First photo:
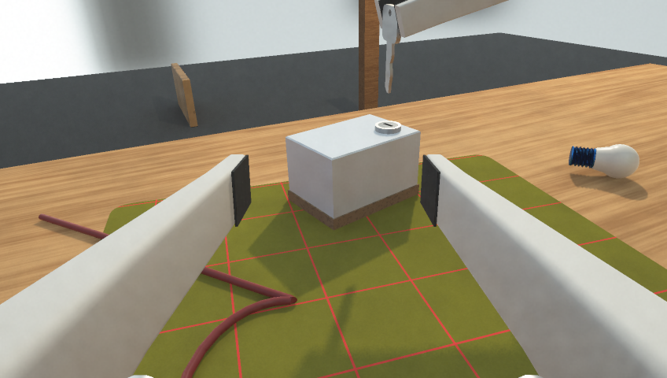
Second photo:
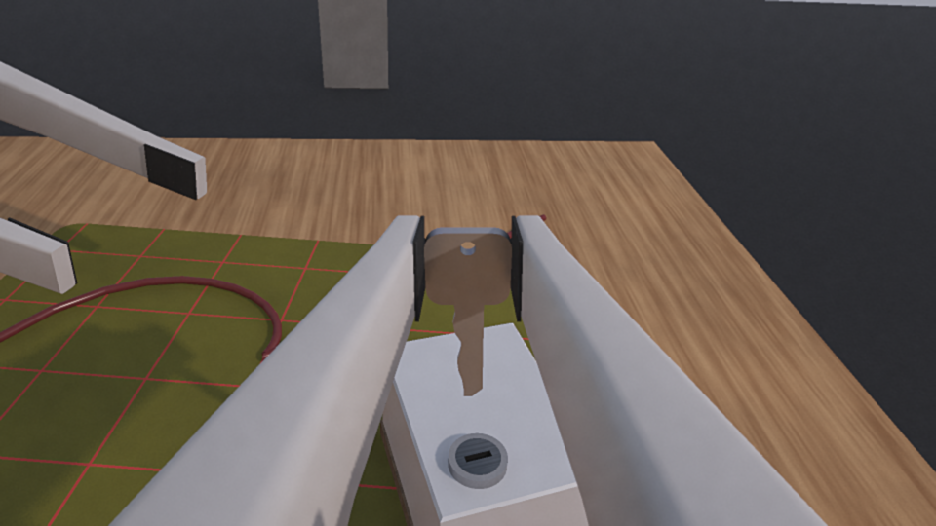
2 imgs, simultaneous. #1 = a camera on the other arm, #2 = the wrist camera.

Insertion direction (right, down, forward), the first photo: [0.02, 0.90, 0.45]
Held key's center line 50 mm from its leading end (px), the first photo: (392,15)

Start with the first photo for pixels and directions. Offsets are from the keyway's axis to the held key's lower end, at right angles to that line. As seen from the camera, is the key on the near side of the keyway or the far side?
near

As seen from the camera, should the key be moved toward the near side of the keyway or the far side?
far
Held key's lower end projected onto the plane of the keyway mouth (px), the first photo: (387,127)

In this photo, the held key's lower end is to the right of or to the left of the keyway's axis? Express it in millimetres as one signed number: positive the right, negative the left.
-0.1
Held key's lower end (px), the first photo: (388,92)

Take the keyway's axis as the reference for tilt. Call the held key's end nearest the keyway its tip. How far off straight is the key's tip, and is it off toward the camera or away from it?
3°, away from the camera

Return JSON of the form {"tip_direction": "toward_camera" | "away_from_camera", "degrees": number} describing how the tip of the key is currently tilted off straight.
{"tip_direction": "away_from_camera", "degrees": 3}
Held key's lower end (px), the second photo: (467,393)
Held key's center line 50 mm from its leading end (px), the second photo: (467,250)
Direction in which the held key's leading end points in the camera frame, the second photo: [0.00, 0.84, 0.55]
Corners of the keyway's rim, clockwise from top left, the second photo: (463,456), (489,450), (492,456), (466,462)
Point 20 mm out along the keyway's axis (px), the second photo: (482,411)
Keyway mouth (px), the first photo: (388,124)
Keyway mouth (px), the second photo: (478,456)
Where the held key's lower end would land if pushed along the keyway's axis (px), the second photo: (463,449)

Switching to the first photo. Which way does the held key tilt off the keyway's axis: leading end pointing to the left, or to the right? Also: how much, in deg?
Left, 1°

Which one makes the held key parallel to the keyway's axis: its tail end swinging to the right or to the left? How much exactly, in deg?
Left, 1°

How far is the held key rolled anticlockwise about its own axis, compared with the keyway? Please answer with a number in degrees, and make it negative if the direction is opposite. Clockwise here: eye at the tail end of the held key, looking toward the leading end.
-19
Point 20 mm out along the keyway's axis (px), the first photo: (388,97)

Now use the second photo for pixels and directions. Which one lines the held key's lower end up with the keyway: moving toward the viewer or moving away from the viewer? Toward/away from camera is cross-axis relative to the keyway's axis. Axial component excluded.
Toward

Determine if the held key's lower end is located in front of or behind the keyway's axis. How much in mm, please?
Behind, 2.0 mm
